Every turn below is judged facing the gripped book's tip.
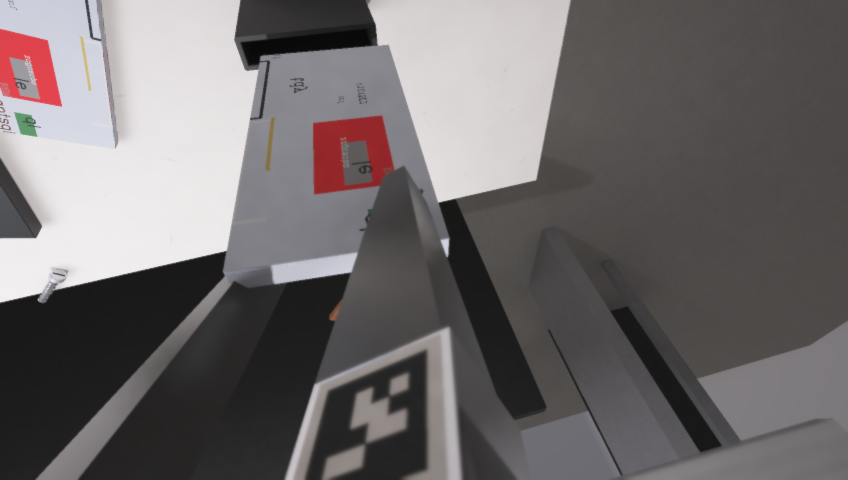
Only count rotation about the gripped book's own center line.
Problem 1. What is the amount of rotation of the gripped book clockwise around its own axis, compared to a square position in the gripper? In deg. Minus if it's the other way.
-27
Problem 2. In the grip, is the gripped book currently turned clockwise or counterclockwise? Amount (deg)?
27° counterclockwise
